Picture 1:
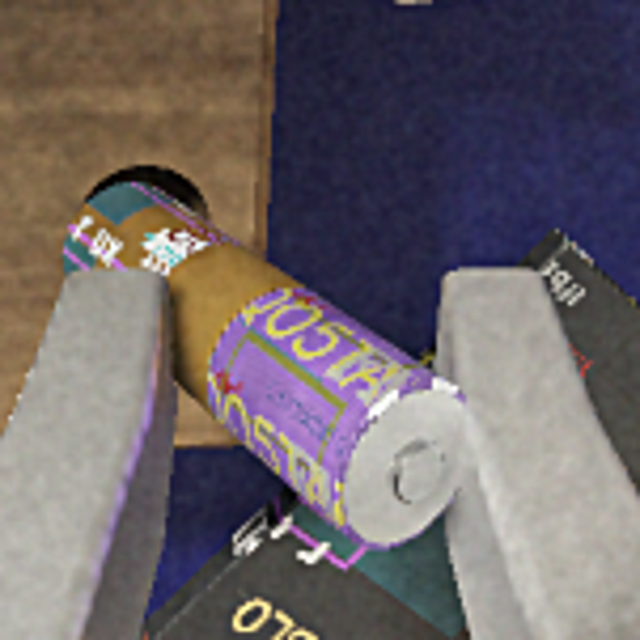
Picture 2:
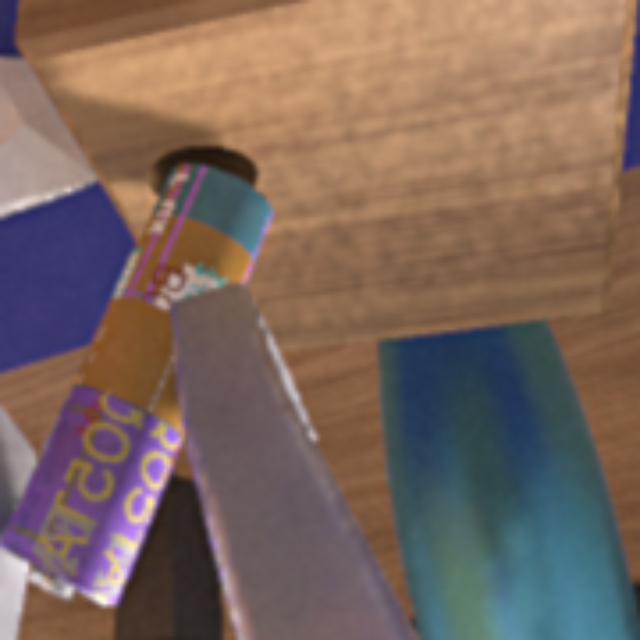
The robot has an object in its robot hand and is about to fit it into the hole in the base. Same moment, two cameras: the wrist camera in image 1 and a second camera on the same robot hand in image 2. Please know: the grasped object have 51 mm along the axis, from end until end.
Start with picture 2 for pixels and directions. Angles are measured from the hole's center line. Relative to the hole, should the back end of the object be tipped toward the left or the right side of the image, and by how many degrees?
Toward the right side, 24.7 degrees
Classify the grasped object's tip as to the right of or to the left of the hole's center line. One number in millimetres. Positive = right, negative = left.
+2.4
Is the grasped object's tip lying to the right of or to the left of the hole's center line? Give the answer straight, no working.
right
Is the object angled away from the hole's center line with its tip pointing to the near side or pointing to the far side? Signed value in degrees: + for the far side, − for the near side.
-9.7
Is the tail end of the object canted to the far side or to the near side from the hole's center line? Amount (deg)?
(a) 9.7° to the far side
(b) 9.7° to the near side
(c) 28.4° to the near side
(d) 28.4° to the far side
a
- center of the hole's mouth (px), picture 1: (144, 225)
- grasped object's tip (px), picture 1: (120, 243)
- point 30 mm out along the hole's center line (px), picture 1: (153, 376)
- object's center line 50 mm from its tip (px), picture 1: (410, 467)
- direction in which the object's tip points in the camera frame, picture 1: [-0.57, -0.19, 0.80]
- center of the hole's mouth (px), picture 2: (202, 178)
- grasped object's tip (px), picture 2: (222, 191)
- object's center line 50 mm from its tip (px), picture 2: (54, 577)
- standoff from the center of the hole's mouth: 3.1 mm
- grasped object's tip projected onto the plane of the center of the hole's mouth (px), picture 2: (220, 172)
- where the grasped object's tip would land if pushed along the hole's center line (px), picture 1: (120, 230)
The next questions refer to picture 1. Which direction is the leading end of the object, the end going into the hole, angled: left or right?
left
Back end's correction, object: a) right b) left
b
